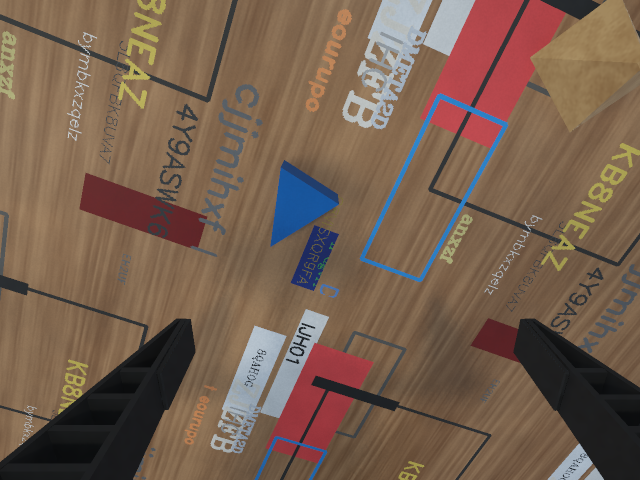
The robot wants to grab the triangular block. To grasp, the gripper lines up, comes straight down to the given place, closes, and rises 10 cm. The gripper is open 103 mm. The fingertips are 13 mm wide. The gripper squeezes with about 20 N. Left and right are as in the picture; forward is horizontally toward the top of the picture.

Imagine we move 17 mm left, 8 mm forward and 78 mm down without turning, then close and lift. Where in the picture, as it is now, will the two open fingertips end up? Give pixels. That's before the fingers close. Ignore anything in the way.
(205, 226) and (414, 226)

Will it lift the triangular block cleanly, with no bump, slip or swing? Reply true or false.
true

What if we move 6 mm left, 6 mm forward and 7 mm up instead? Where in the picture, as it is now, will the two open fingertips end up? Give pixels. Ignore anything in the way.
(165, 332) and (512, 332)

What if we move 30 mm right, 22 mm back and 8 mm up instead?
(286, 409) and (608, 410)

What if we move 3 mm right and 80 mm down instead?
(246, 241) and (449, 240)

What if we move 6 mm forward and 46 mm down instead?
(224, 257) and (469, 257)

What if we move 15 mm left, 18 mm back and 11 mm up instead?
(140, 405) and (472, 406)

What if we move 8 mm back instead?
(196, 356) and (511, 357)

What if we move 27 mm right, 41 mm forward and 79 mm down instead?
(292, 160) and (513, 159)

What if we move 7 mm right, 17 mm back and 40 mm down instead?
(242, 311) and (482, 311)
